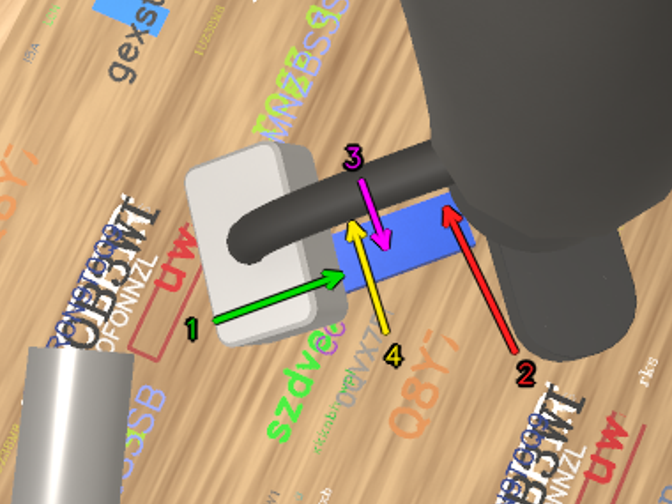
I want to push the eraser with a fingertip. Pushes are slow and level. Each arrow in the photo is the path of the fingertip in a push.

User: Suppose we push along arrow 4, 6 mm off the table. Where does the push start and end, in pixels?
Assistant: From (385, 332) to (352, 223)

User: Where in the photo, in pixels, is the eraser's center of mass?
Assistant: (397, 243)

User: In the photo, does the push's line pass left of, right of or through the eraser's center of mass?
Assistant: Left of it

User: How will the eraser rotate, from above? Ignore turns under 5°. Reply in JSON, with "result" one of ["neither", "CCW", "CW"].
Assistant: {"result": "CW"}
